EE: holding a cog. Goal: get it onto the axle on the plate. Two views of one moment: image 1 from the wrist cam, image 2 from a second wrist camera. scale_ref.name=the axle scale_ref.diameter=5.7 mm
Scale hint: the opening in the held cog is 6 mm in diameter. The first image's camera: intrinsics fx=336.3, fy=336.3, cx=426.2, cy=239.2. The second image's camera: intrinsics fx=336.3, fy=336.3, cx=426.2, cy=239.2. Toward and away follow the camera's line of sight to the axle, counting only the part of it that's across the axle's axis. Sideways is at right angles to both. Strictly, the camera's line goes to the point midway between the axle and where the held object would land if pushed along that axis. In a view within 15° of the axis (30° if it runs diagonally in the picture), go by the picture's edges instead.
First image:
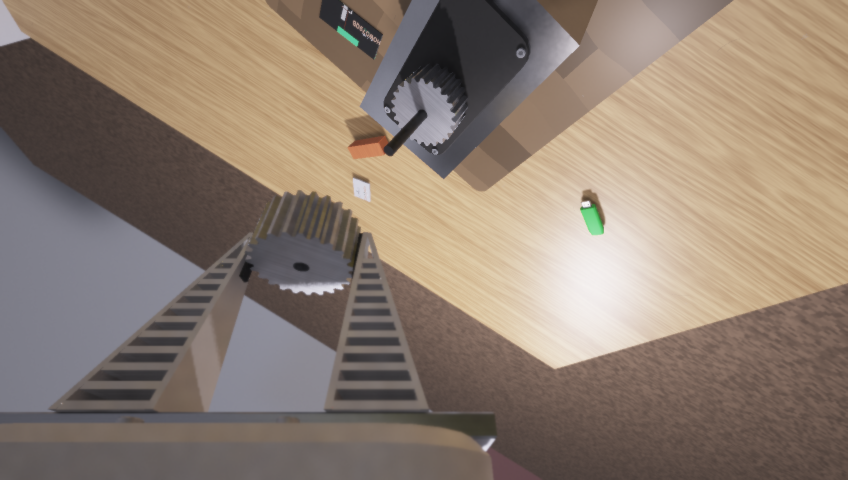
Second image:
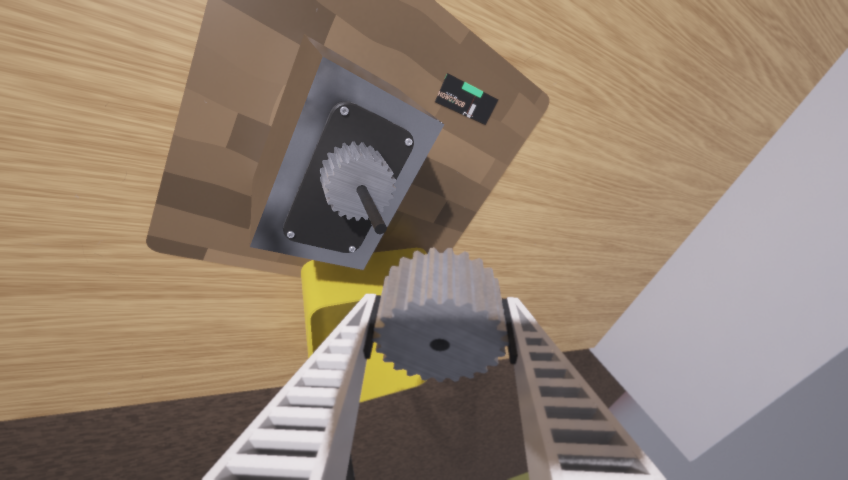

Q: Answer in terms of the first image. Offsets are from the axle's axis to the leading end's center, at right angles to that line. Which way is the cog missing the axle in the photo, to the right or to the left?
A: It's missing it to the left.

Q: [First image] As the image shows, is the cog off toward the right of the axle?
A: No

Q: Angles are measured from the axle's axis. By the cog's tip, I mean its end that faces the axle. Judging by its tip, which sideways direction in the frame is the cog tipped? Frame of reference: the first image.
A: Left

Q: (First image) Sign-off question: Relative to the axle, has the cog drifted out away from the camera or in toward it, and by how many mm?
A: Out away from the camera, 10 mm

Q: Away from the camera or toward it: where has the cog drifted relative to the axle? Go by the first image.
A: Away from it

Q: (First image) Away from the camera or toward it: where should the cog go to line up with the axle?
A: Toward it
